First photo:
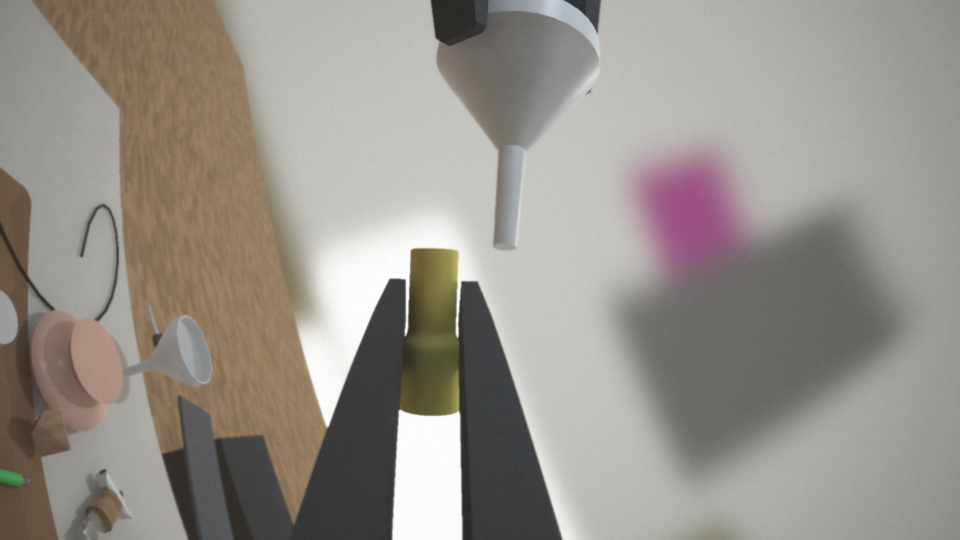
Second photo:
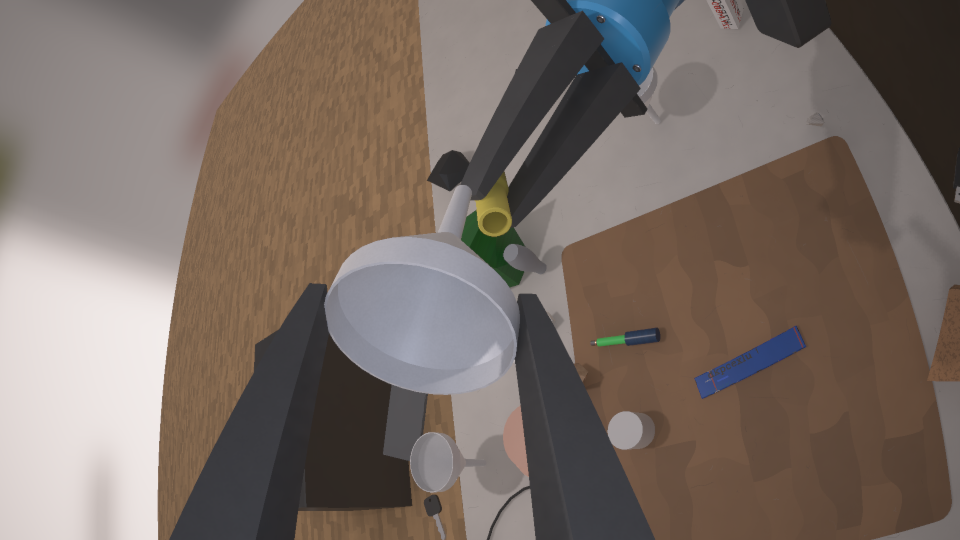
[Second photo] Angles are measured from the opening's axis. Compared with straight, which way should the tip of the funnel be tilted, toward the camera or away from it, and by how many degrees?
Away from the camera, 3°

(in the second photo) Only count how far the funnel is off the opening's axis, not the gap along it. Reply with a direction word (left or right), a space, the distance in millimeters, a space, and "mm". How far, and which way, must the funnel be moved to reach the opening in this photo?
right 11.5 mm

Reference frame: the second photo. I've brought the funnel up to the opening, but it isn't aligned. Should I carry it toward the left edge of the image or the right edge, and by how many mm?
The right edge, 11.5 mm

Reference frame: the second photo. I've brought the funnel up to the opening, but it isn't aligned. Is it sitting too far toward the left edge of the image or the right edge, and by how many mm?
The left edge, 11.5 mm

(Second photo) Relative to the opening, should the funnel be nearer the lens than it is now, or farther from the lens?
Farther

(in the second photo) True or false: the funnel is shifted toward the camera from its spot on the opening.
True

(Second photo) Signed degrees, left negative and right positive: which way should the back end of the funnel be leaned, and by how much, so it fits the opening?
+12°
